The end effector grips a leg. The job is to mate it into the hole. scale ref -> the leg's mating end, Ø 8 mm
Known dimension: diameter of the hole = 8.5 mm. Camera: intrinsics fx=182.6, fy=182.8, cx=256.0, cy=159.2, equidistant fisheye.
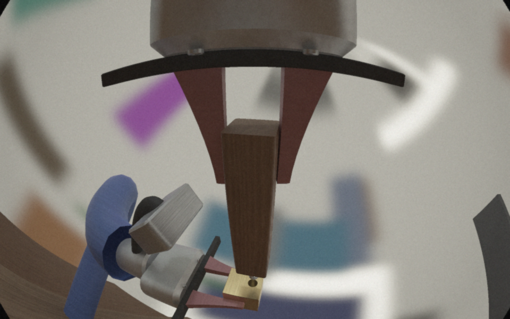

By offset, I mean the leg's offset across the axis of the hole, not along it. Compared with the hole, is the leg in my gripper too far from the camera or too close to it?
It's too close to the camera.

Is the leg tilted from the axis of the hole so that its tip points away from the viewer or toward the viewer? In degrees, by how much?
away, 8°

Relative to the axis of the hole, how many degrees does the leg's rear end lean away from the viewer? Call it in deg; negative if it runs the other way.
-8
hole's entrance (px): [252, 283]
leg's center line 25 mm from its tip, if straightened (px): [254, 257]
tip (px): [253, 275]
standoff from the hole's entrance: 16.0 mm
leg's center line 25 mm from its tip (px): [253, 260]
